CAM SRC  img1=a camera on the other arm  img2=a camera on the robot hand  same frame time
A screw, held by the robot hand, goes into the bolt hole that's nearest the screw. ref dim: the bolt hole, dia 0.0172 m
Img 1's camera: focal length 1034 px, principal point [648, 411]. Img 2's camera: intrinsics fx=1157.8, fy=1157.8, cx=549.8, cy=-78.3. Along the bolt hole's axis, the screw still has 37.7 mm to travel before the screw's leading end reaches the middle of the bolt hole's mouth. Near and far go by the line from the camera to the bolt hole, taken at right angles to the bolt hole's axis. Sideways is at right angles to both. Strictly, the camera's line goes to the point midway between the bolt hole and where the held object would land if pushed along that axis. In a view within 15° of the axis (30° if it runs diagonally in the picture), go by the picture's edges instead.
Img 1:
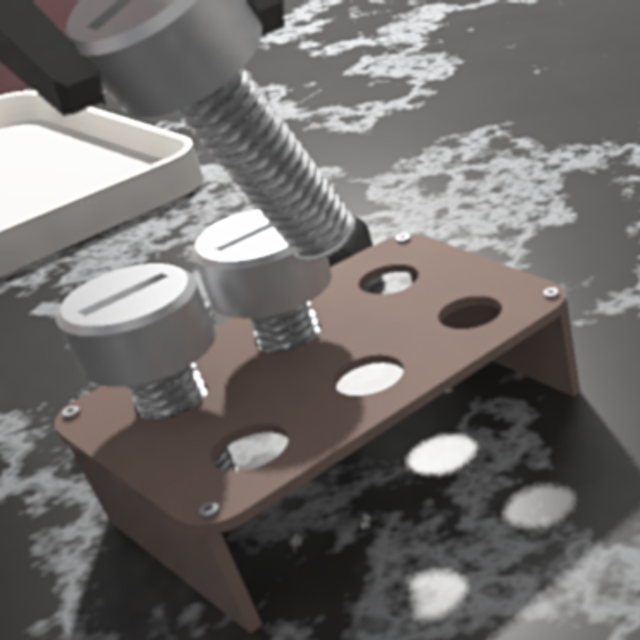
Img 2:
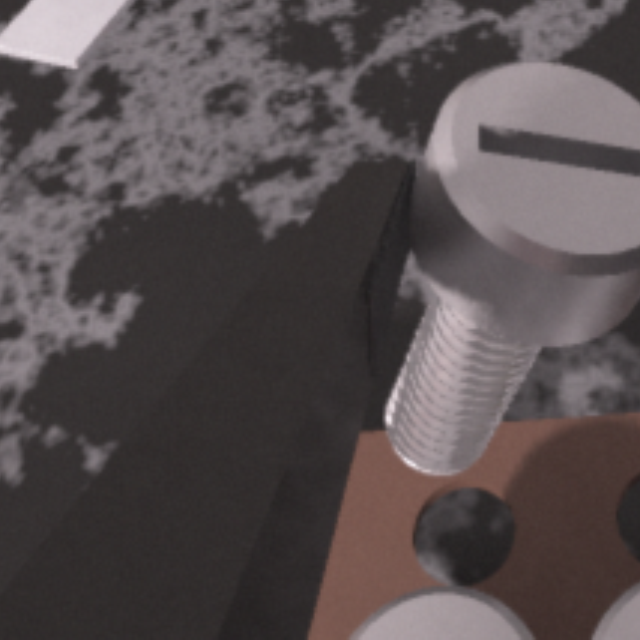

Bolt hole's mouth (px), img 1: [368, 374]
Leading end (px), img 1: [324, 236]
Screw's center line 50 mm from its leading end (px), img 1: [180, 51]
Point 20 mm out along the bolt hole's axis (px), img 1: [347, 304]
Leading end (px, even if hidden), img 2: [437, 424]
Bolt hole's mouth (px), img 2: [464, 531]
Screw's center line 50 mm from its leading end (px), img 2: [535, 218]
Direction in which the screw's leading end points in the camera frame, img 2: [-0.29, 0.75, 0.59]
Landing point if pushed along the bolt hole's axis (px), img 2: [466, 535]
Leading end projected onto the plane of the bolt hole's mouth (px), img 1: [365, 373]
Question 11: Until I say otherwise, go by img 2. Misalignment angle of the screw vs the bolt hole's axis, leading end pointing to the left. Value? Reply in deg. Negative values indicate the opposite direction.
20.2
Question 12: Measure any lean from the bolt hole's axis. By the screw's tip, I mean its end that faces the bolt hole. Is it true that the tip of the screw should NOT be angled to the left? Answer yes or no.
yes
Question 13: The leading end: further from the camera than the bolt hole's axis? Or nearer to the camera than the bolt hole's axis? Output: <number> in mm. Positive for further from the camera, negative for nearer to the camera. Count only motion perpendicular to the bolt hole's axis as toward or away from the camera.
-0.8
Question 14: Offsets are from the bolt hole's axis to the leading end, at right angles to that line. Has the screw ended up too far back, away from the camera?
No
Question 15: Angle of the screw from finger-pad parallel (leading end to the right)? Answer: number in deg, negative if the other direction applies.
-17.1
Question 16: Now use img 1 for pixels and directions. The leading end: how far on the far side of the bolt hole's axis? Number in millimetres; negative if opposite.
0.4
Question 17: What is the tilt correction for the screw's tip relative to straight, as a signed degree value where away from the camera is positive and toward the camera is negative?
-11.1°
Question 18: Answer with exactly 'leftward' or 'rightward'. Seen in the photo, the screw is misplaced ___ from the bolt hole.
leftward
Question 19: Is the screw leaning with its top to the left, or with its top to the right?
Top to the left
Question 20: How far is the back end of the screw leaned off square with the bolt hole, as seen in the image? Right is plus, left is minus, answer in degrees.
-17.8°
